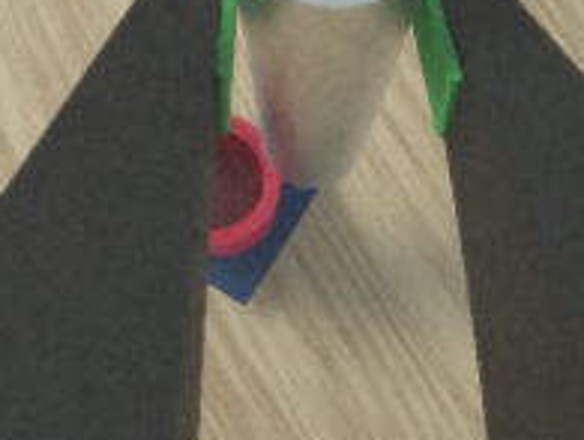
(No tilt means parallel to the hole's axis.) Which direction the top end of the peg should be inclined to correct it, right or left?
It should be inclined to the right.
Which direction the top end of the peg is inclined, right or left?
It is inclined to the left.
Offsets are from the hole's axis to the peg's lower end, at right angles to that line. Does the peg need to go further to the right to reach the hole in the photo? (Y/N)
N
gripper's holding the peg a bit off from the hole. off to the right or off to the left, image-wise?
to the right
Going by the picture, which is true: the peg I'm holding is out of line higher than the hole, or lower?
higher
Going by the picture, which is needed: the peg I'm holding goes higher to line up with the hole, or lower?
lower
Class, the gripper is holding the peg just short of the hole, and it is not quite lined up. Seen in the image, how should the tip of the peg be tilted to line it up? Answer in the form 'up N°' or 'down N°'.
up 2°
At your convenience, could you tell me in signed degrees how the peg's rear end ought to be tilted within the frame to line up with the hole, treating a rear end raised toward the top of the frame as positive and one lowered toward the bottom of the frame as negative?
-2°
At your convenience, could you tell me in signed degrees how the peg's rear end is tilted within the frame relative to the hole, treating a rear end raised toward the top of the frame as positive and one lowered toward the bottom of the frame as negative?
+2°
